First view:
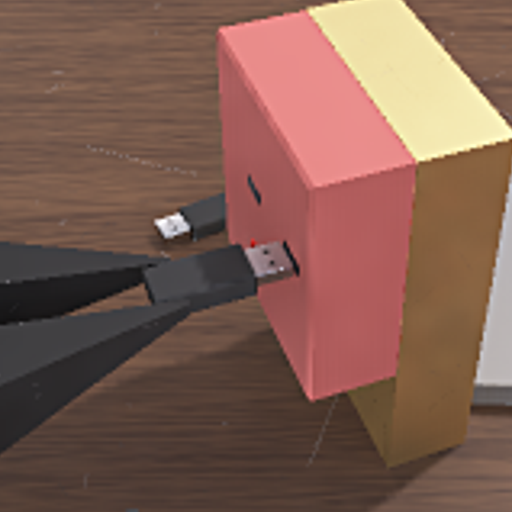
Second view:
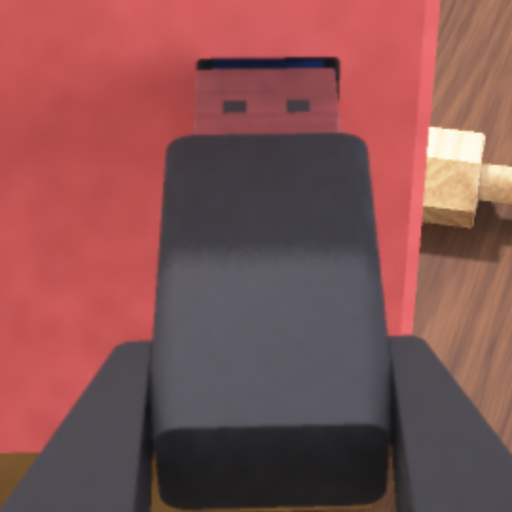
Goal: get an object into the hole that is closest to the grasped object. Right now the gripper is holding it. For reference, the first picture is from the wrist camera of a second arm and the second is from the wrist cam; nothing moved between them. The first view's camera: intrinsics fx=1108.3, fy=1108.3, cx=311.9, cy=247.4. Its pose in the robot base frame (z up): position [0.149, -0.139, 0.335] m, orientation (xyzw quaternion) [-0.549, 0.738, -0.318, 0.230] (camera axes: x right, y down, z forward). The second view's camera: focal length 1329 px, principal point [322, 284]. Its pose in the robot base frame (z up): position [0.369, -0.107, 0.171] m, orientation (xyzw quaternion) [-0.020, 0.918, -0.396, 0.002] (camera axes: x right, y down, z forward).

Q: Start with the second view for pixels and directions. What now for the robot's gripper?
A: It's lined up and straight, so slide it straight in.
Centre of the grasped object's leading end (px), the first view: [287, 258]
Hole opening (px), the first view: [291, 258]
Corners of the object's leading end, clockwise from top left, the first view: [279, 239], [294, 266], [294, 277], [280, 250]
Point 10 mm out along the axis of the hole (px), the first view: [259, 266]
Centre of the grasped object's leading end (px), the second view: [266, 88]
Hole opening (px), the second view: [268, 81]
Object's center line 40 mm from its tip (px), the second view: [272, 442]
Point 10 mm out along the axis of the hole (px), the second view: [270, 151]
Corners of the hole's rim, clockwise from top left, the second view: [195, 58], [340, 56], [339, 104], [198, 106]
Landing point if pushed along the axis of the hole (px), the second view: [265, 80]
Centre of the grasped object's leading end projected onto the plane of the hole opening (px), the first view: [290, 257]
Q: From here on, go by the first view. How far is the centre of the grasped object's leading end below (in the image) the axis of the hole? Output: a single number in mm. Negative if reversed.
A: 0
